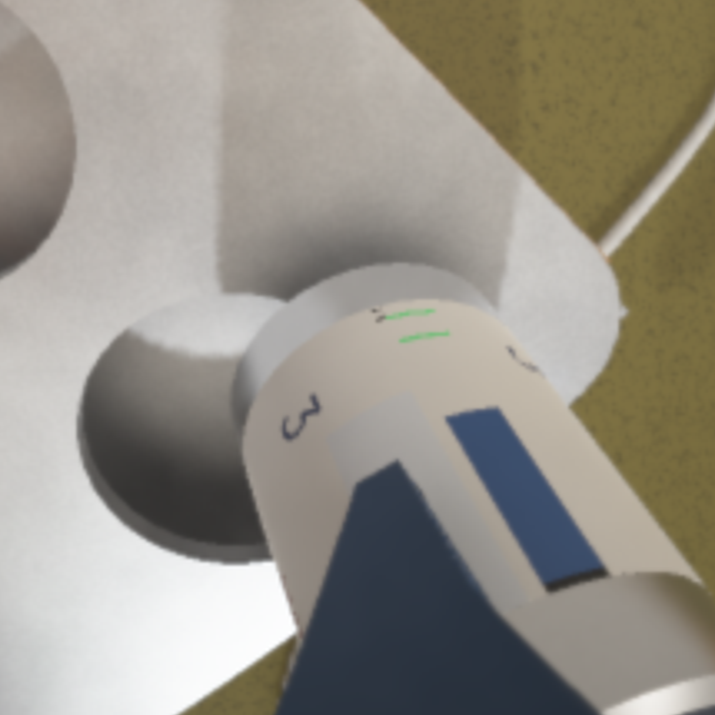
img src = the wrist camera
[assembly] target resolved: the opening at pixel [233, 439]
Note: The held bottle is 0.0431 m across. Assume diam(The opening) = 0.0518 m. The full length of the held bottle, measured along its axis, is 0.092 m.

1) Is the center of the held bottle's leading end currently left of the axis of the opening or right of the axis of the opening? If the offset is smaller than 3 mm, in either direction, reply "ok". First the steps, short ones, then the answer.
Leading end at (367, 377), opening at (233, 439)
Gap along the axis ≈ 7.4 mm
Pushed straight in, it lands at (362, 358)
Its miss has a component of 137.0 px right
Scale that way ≈ 6.23 px/mm
Offset = 137.0 / 6.23 = 22.0 mm
=> Right
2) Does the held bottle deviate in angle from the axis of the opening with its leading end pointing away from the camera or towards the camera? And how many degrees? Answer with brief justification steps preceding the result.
Leading end at (367, 377)
30 mm back along its center line: (434, 509)
If it were straight, that would be at (394, 474)
The difference has a component of 45.4 px away from the camera
At about 6.46 px/mm, that's 45.4 / 6.46 = 7.0 mm
Its tail end leans asin(7.0 / 30) = 13° that way, so its leading end points towards the camera
=> Towards, 13°
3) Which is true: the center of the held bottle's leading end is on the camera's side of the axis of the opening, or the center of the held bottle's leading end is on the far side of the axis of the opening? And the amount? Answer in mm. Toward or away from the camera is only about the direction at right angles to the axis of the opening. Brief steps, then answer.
Leading end at (367, 377), opening at (233, 439)
Gap along the axis ≈ 7.4 mm
Pushed straight in, it lands at (362, 358)
Its miss has a component of 66.8 px towards the camera
Scale that way ≈ 5.46 px/mm
Offset = 66.8 / 5.46 = 12.2 mm
=> Camera's side, 12.2 mm
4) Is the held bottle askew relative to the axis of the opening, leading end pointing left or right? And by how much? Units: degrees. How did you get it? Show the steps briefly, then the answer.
Leading end at (367, 377)
30 mm back along its center line: (434, 509)
If it were straight, that would be at (394, 474)
The difference has a component of 39.6 px right
At about 7.89 px/mm, that's 39.6 / 7.89 = 5.0 mm
Its tail end leans asin(5.0 / 30) = 10° that way, so its leading end points left
=> Left, 10°
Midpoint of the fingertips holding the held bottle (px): (514, 651)
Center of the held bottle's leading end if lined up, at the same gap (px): (233, 460)
